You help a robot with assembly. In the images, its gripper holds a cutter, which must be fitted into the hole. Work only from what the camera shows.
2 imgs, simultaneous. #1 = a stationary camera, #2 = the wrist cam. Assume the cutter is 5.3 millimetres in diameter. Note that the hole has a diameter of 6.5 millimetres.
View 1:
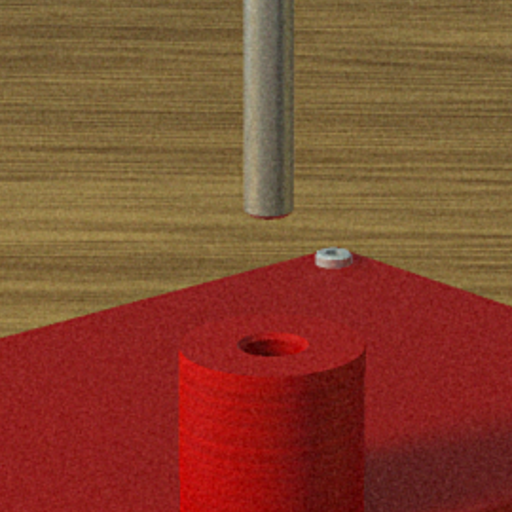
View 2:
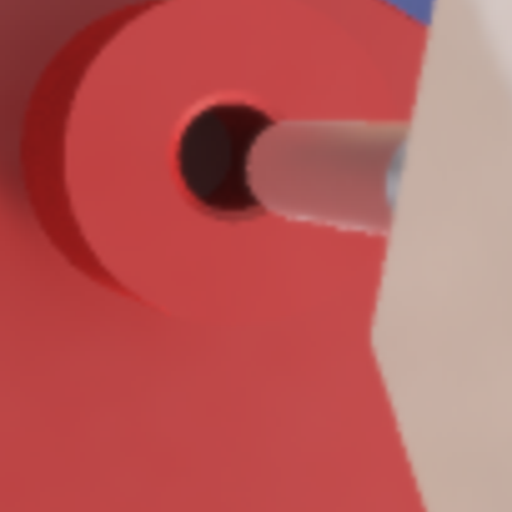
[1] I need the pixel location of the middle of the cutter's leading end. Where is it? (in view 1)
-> (269, 213)
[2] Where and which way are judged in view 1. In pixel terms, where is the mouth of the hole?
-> (272, 344)
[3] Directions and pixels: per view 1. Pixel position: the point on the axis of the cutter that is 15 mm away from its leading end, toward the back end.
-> (269, 77)
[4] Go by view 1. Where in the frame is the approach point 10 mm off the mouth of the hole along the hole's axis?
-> (272, 255)
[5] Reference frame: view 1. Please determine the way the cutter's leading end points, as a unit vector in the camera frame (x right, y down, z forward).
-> [-0.02, 0.97, 0.24]
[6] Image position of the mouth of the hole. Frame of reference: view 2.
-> (233, 156)
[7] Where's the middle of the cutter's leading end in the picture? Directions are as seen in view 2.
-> (294, 168)
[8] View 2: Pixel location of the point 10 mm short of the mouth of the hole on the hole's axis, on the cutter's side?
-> (271, 160)
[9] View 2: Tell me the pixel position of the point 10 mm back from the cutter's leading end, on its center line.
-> (340, 173)
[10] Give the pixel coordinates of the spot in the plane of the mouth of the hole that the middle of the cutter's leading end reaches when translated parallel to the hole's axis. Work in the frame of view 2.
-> (236, 162)
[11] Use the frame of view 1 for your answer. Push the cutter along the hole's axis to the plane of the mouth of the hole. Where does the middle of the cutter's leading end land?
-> (269, 344)
